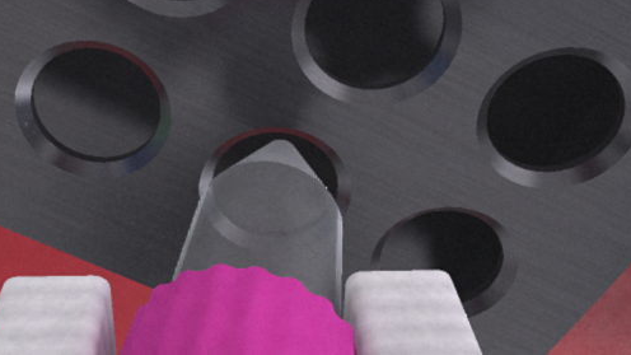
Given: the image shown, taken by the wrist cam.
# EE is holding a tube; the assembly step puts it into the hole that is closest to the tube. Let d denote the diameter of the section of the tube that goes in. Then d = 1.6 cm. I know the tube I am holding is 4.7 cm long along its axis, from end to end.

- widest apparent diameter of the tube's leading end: 31 px
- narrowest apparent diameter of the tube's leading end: 26 px

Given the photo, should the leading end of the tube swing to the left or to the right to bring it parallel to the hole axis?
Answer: left

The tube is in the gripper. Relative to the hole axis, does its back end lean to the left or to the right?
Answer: left
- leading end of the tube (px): (281, 153)
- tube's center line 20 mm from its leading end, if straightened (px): (284, 264)

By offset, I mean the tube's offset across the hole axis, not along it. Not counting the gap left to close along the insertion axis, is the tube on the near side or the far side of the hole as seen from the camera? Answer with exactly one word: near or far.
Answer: near

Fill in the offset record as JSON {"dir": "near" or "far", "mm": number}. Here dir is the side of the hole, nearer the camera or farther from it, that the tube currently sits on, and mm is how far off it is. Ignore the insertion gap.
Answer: {"dir": "near", "mm": 8}
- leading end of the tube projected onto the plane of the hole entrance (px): (280, 144)

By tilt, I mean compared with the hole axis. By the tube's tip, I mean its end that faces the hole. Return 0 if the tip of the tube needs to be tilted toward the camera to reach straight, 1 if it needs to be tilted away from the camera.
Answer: 0

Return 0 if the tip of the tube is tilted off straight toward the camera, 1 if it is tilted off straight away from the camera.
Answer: 1
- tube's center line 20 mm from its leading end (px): (262, 259)
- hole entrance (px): (274, 192)
